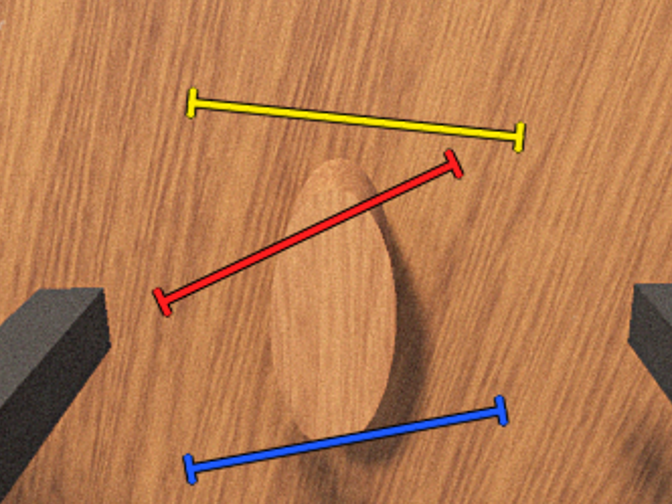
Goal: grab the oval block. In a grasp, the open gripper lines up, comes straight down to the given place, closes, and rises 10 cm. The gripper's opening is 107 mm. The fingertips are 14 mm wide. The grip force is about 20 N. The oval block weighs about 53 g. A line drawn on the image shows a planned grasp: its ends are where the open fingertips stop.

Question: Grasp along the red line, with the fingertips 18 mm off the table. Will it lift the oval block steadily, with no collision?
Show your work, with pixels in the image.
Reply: Open fingertips: (162, 302) and (453, 163)
Way in: clear.
The fingers overlap it by 14 mm from their tips.
Width at the pads: 36 mm
Once gripped, the pads press on it about 15° from head-on.
Weight: about 53 g
Center of mass: (335, 299), 28 mm horizontally from the middle of where it's gripped
The pads can hold that.
Answer: Yes.
